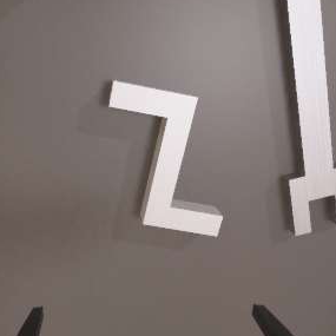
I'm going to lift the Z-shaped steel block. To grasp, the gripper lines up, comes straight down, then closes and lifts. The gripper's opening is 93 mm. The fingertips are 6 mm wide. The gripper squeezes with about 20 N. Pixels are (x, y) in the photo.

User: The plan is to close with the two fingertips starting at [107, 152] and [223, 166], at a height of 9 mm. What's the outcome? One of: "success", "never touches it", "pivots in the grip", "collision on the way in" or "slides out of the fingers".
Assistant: success
